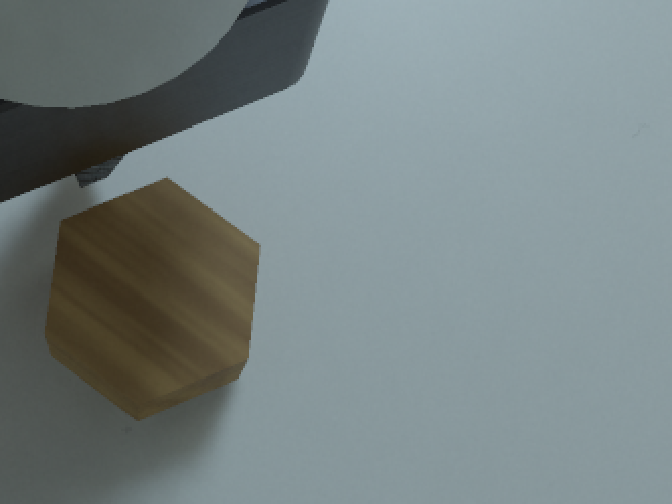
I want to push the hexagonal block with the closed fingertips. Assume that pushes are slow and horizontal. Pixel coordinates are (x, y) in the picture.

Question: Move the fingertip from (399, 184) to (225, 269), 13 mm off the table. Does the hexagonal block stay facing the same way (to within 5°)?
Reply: Yes
